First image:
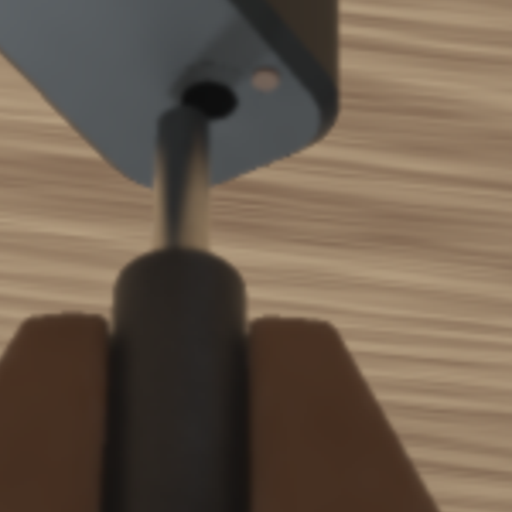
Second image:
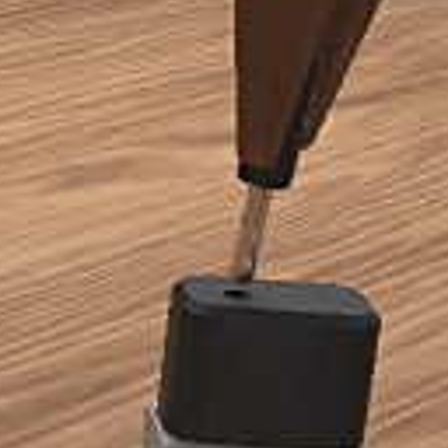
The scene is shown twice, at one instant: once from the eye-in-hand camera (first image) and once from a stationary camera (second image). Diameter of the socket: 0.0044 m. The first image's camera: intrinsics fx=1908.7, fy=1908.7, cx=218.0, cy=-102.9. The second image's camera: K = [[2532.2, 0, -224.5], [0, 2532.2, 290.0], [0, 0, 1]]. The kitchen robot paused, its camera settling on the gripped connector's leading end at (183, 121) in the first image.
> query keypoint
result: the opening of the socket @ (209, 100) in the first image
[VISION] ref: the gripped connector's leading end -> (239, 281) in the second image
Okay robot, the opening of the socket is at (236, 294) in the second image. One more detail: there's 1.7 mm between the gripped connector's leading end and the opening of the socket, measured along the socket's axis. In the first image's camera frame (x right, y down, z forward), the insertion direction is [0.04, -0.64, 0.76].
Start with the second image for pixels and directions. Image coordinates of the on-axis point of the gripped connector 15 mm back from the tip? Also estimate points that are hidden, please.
(259, 196)
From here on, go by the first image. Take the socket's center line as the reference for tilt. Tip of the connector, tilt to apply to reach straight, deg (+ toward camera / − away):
7°
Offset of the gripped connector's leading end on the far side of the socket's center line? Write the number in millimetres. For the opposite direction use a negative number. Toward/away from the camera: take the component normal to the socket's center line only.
0.6
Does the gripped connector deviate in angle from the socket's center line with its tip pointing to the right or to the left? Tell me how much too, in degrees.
Left, 2°
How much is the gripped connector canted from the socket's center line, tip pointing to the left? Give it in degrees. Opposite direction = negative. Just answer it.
2
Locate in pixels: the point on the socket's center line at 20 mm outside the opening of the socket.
(196, 315)
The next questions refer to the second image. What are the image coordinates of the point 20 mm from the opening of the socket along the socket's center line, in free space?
(252, 176)
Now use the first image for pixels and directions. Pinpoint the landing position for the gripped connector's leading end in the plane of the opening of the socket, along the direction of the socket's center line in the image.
(184, 104)
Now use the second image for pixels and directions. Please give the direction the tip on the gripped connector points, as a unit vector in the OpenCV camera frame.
[-0.15, 0.91, 0.38]
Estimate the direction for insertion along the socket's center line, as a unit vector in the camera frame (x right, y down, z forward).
[-0.07, 0.95, 0.29]
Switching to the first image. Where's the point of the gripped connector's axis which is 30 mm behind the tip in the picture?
(176, 436)
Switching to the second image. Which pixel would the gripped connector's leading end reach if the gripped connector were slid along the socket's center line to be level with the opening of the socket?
(238, 291)
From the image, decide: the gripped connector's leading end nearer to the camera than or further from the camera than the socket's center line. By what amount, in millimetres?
Further, 2.0 mm
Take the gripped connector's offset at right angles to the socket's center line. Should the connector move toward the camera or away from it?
toward
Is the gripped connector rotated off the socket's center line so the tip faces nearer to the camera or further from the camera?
Further
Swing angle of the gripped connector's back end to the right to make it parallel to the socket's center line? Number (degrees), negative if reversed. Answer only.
-5
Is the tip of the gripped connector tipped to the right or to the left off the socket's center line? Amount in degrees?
Left, 5°
